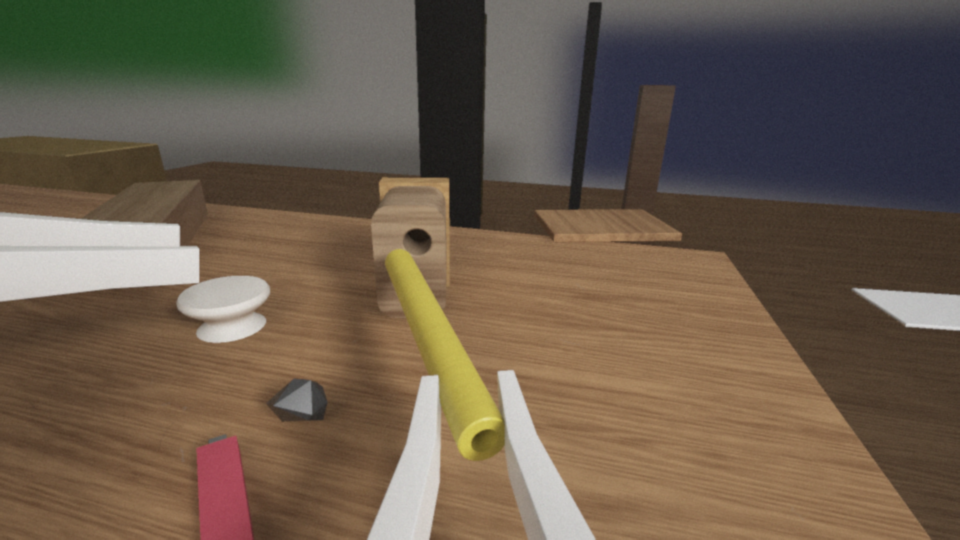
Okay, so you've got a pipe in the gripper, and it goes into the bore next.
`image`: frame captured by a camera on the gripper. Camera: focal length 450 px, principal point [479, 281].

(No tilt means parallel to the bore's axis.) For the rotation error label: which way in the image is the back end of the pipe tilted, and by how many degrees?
Right, 14.8°
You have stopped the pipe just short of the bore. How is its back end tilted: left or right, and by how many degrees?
Right, 14.8°
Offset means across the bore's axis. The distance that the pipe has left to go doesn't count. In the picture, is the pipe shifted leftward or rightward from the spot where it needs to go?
It's shifted leftward.
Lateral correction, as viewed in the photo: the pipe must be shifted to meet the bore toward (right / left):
Right
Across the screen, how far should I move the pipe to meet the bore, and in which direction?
6.2 mm to the right
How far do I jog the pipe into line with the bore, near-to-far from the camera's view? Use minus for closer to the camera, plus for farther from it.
-7.2 mm
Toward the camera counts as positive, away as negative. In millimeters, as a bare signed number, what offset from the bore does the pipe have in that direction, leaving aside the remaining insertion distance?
-7.2
